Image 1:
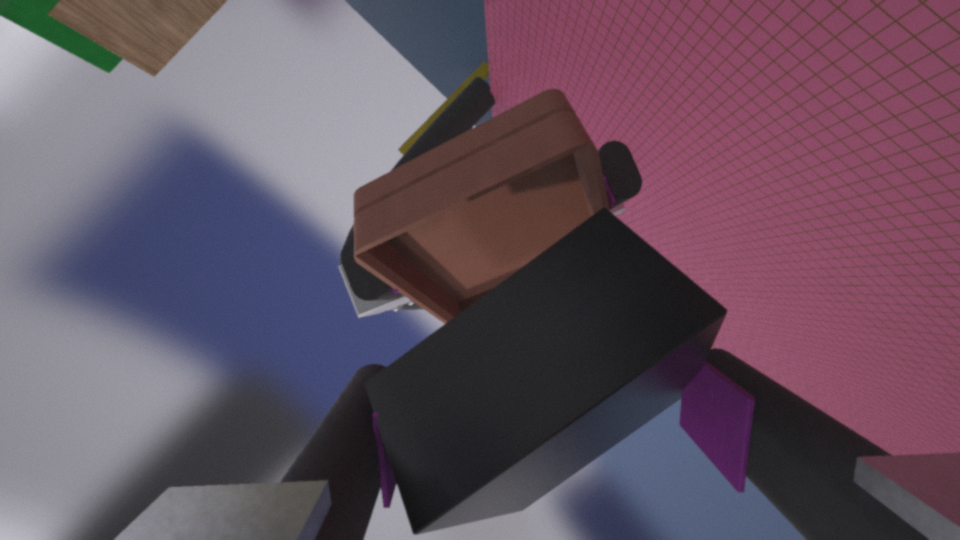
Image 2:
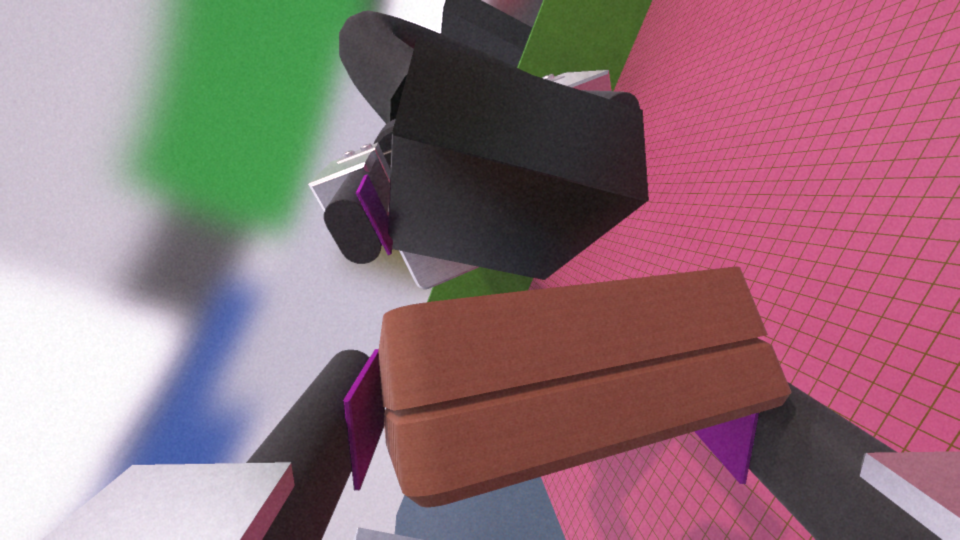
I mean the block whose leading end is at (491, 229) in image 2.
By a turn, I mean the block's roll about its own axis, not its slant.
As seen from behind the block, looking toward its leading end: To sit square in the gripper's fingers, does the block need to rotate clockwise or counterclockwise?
clockwise
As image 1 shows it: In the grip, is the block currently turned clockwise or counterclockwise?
counterclockwise
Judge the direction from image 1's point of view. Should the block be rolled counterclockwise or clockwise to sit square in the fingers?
clockwise
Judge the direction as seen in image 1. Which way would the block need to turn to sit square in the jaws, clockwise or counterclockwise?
clockwise
